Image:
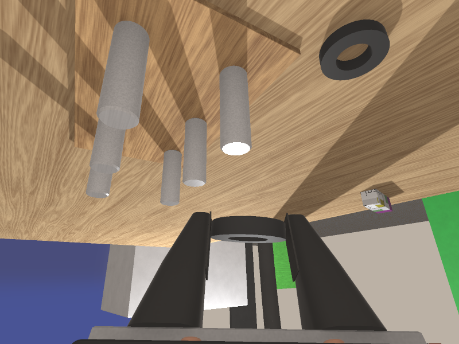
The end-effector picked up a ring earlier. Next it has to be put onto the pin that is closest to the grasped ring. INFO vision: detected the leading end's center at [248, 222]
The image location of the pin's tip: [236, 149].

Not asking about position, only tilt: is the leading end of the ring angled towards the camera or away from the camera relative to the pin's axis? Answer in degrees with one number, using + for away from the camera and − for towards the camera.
-2
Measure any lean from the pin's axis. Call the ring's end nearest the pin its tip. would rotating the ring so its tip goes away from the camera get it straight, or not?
yes
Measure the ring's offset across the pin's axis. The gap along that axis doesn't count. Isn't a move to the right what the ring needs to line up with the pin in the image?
No
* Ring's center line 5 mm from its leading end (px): [247, 235]
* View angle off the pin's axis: 62°
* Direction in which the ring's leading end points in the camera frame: [0.04, -0.94, 0.35]
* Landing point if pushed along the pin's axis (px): [244, 148]
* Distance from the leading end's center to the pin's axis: 4 mm
